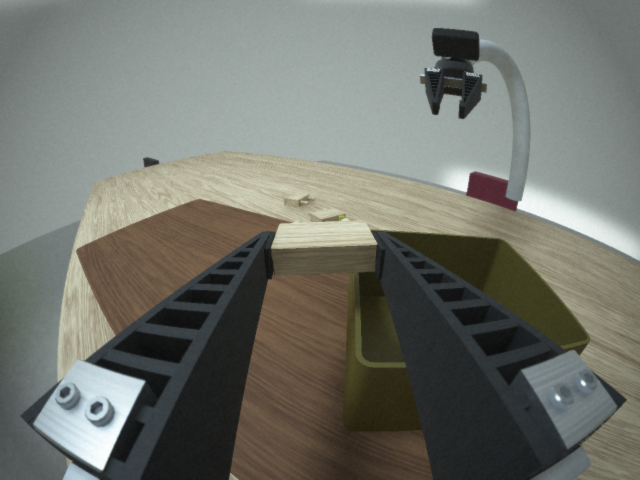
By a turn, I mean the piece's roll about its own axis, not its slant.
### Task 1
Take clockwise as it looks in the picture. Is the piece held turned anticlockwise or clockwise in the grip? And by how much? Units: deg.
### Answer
3° anticlockwise
